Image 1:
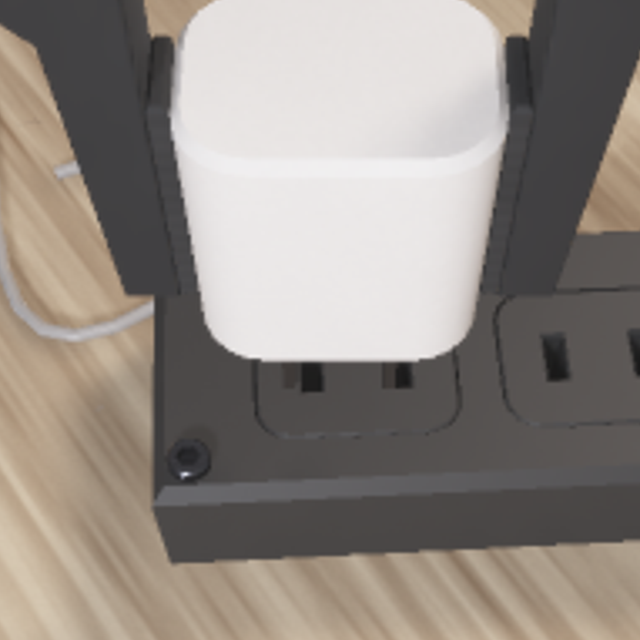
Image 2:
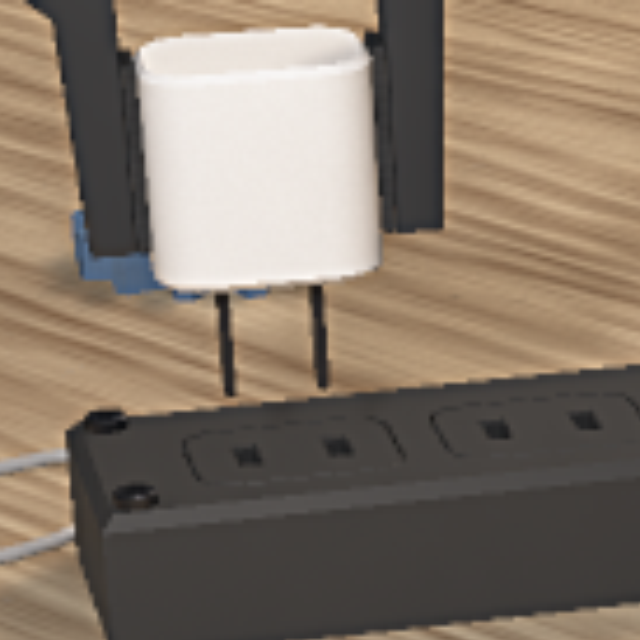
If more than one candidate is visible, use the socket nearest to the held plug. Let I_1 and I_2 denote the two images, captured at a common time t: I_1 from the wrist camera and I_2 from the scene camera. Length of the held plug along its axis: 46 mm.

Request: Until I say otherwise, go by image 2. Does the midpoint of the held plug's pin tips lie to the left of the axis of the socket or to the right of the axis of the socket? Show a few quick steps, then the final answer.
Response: Tip at (276,386), socket at (292,450)
Gap along the axis ≈ 12.5 mm
Pushed straight in, it lands at (282,474)
Its miss has a component of 11.5 px left
Scale that way ≈ 7.24 px/mm
Offset = 11.5 / 7.24 = 1.6 mm
So: left
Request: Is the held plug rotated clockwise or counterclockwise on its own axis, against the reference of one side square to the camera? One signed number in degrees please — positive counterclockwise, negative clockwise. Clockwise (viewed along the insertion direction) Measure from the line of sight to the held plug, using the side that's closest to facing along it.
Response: +4
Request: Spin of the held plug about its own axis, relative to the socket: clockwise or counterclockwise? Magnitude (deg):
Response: 3° clockwise
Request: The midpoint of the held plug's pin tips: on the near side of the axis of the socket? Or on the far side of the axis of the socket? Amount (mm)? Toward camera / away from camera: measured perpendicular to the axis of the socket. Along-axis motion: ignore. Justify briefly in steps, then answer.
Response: Image 2: tip at (276,386), socket at (292,450)
Image 1: tip at (339,370), socket at (355,365)
Let g be the gap along the axis, d the offset away from image 2's camera, and s the offset to the right in image 2
s ≈ -1.6 mm
In image 2 it looks 8.7 mm out along the axis: 0.95 g + 0.32 d = 8.7
In image 1 it looks -0.6 mm out along the axis: 0.58 g + 0.81 d - 0.04 s = -0.6
Solving: g = 12.4 mm, d = -9.7 mm
So: 9.7 mm to the near side
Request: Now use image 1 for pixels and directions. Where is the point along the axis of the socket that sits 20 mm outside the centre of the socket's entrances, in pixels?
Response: (357,271)
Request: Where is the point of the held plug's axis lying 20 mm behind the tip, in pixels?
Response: (339,264)
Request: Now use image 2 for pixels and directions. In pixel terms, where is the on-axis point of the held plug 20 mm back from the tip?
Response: (265,242)
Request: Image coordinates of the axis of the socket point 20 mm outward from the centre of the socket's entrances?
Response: (282,310)
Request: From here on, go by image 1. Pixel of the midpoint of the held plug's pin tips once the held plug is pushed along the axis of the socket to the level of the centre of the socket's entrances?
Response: (339,423)
